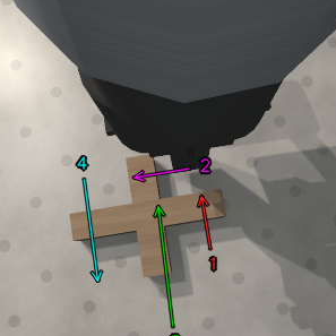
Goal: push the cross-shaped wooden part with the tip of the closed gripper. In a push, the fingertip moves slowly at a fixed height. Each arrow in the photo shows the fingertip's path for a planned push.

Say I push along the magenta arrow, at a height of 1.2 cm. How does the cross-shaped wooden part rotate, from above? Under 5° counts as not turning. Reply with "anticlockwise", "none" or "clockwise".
anticlockwise

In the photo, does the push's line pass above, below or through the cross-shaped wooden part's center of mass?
Above it

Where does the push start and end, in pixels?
From [189, 168] to [134, 177]
